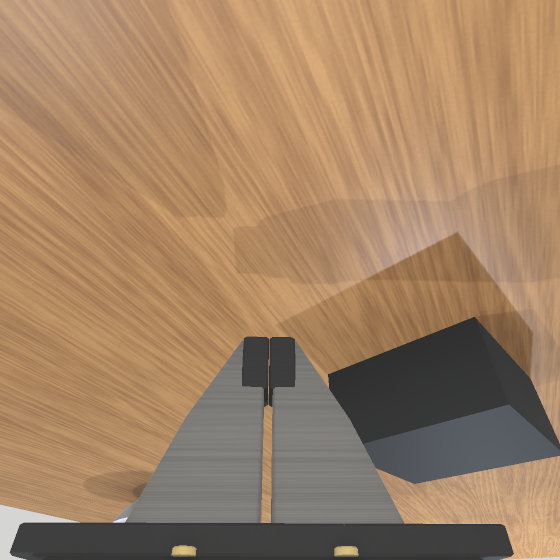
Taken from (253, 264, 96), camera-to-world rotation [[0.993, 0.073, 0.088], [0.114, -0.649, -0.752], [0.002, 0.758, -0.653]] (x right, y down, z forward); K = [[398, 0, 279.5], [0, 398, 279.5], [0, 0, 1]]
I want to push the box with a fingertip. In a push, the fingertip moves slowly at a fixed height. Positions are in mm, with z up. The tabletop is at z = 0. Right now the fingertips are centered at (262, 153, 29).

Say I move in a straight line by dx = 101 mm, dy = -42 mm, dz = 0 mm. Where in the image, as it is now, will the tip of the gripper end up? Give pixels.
(497, 413)

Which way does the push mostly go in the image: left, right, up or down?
right

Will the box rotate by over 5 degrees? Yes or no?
Yes
